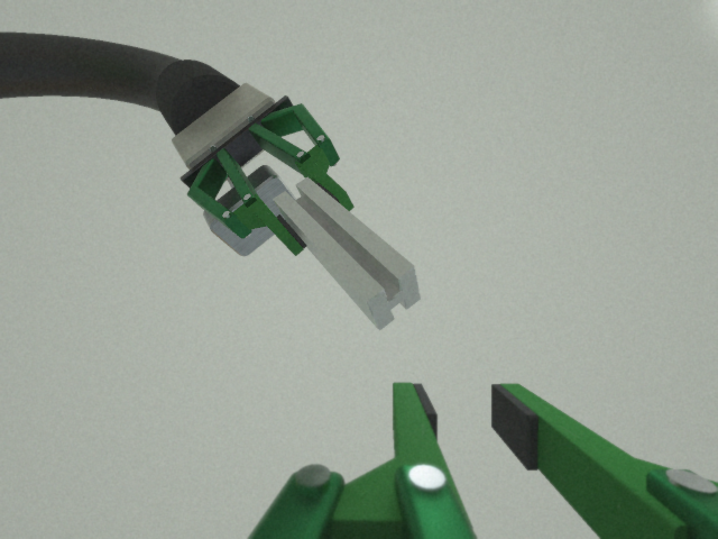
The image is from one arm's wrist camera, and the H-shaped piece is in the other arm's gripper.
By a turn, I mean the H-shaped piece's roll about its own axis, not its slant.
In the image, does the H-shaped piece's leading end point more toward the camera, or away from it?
Toward
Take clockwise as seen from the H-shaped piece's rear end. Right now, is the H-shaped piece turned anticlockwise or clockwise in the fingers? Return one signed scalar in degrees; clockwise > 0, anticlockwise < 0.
-8
